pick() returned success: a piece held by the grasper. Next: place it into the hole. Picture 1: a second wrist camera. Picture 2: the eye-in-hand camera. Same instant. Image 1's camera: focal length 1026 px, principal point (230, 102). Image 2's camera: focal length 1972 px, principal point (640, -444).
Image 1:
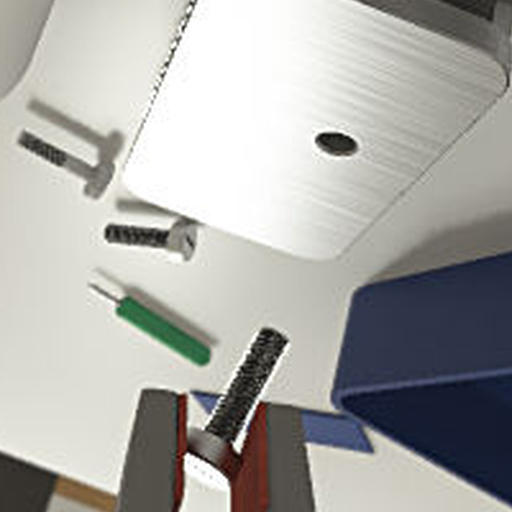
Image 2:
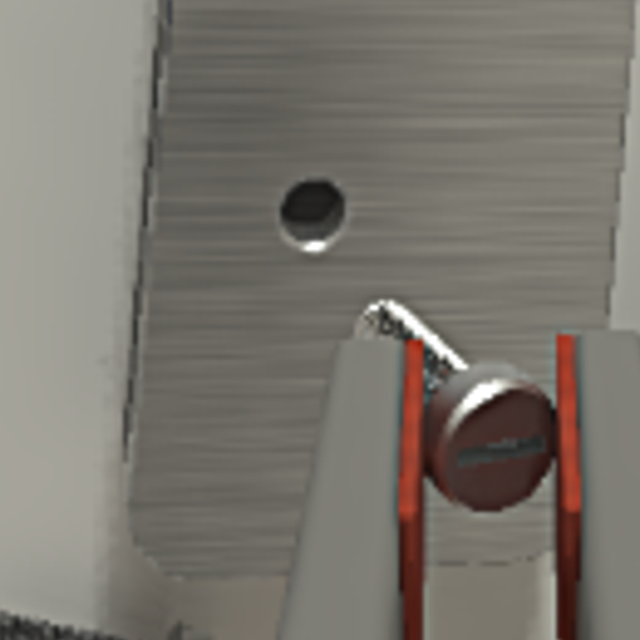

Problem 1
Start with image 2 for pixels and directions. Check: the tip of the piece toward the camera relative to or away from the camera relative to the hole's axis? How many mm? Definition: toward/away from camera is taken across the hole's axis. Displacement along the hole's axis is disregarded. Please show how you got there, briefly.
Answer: Image 2: tip at (381, 331), hole at (313, 213)
Image 1: tip at (275, 335), hole at (336, 144)
Let g be the gap along the axis, d the offset away from image 2's camera, and s the offset to the right in image 2
s ≈ 2.3 mm
In image 2 it looks 10.3 mm out along the axis: 0.36 g + 0.93 d - 0.01 s = 10.3
In image 1 it looks 29.5 mm out along the axis: 0.85 g - 0.52 d + 0.08 s = 29.5
Solving: g = 33.4 mm, d = -1.8 mm
Final answer: 1.8 mm toward
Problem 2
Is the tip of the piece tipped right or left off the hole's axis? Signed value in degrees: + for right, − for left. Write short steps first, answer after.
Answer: Tip at (381, 331)
20 mm back along its center line: (488, 437)
If it were straight, that would be at (422, 451)
The difference has a component of 67.0 px right
At about 14.8 px/mm, that's 67.0 / 14.8 = 4.5 mm
Its back end leans asin(4.5 / 20) = 13° that way, so its tip points left
Final answer: -13
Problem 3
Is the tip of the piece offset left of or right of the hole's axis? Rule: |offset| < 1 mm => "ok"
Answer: right
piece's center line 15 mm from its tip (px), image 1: (226, 424)
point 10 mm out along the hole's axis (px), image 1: (323, 196)
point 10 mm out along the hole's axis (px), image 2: (326, 252)
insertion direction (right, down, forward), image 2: [-0.27, -0.04, 0.96]
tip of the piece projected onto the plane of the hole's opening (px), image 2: (330, 186)
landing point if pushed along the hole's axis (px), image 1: (323, 148)
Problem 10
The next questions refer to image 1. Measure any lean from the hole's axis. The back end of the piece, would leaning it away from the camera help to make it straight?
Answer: Yes
